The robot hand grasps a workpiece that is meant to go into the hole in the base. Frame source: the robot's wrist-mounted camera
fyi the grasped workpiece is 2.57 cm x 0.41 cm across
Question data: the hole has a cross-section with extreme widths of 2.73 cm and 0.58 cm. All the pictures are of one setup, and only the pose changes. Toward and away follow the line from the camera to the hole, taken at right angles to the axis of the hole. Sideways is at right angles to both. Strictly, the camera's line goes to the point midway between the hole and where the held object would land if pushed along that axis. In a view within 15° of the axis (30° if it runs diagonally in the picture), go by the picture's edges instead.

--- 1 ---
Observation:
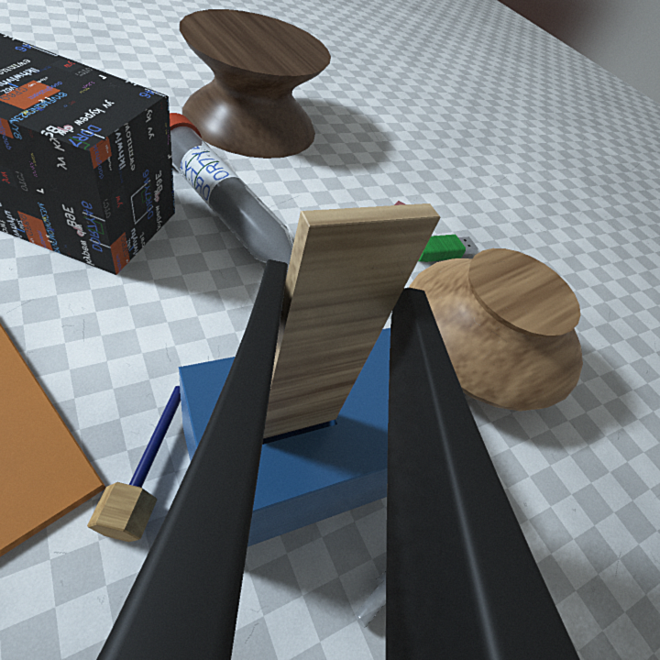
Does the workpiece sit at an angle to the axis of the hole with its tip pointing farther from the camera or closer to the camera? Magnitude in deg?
0°
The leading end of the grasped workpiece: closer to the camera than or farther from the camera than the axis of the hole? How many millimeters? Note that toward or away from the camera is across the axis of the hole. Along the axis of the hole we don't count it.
farther, 0.1 mm
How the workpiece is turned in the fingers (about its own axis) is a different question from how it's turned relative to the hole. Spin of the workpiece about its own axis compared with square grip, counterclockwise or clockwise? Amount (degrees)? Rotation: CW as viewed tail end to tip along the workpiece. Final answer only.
counterclockwise, 25°

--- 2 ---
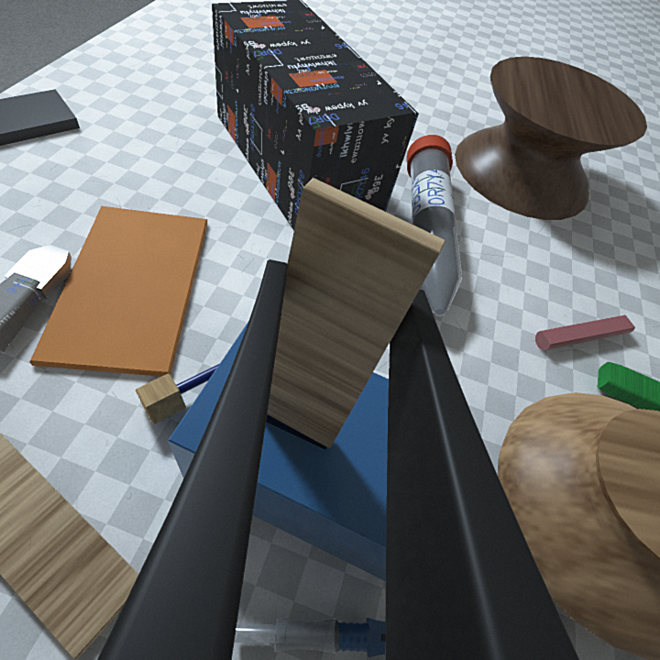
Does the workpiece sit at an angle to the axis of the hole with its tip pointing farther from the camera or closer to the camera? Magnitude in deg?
closer, 5°
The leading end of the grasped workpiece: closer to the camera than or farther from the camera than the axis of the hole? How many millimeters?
closer, 0.3 mm
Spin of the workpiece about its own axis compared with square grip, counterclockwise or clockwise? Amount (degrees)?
clockwise, 22°

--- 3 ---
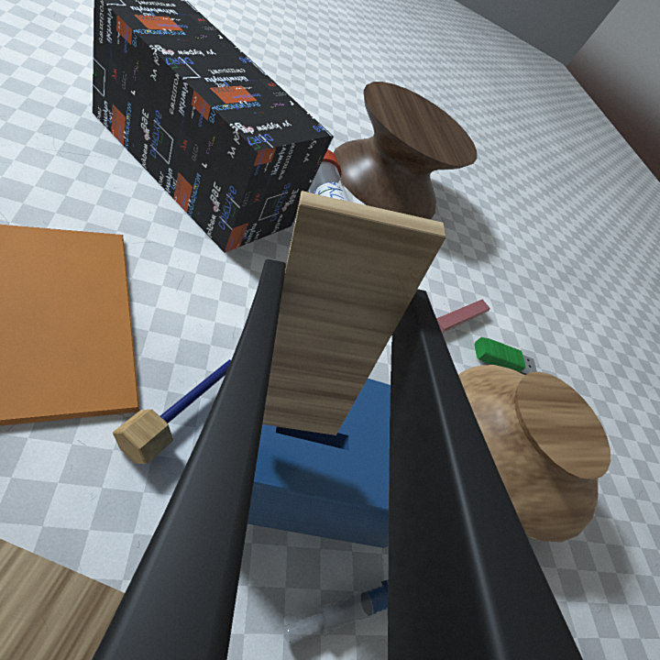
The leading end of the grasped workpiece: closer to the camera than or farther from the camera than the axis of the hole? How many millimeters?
closer, 10.5 mm
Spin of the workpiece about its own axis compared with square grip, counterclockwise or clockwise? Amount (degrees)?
0°

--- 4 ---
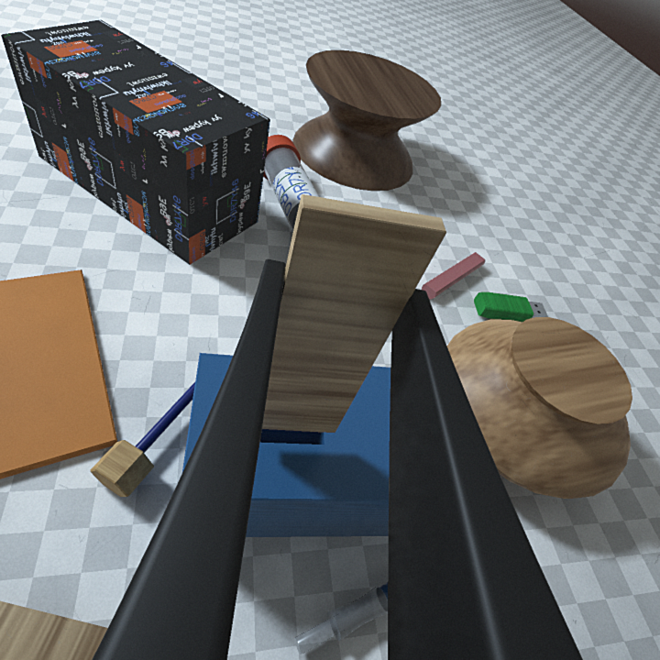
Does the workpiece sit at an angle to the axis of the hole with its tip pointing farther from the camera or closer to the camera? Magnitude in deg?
closer, 1°
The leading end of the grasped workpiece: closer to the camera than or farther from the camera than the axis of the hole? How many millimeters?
closer, 0.3 mm
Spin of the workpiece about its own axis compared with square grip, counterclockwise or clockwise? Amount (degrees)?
counterclockwise, 6°

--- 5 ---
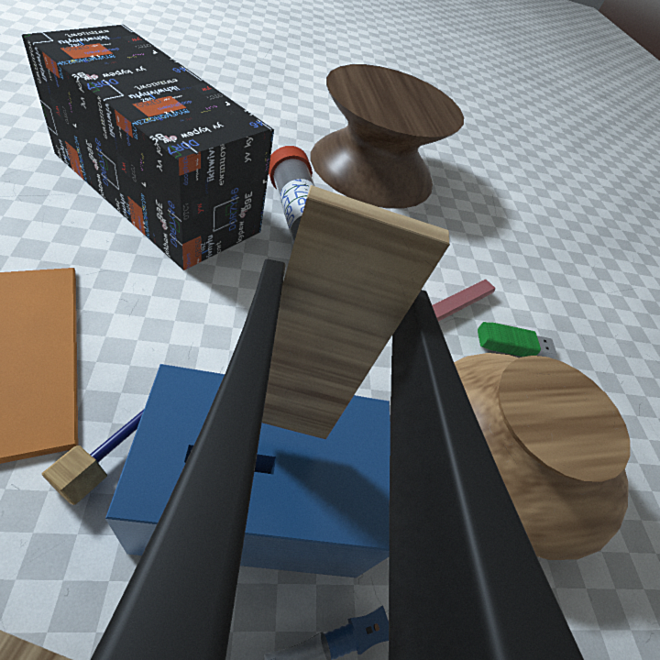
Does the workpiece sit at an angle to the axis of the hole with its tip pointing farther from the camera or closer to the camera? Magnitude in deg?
closer, 1°
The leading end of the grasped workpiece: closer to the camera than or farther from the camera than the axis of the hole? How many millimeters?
farther, 10.7 mm
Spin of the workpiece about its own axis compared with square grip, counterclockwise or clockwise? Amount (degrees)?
clockwise, 5°

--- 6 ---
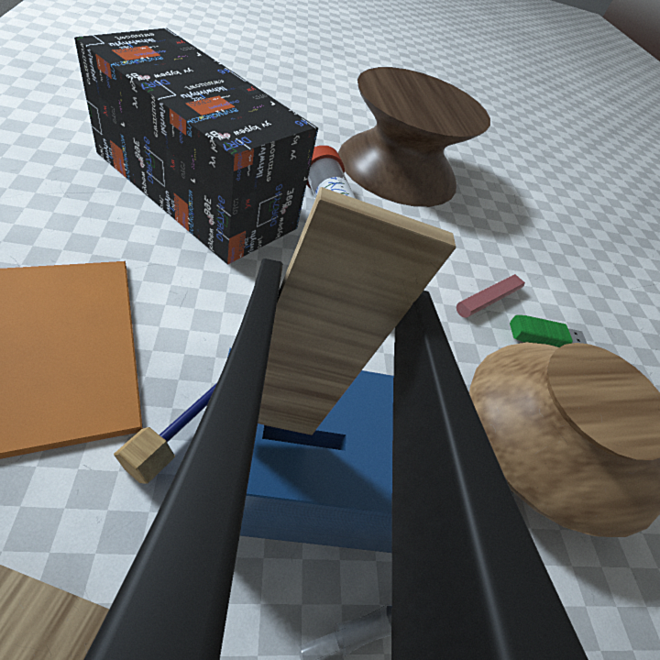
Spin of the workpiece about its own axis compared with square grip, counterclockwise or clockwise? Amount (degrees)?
0°
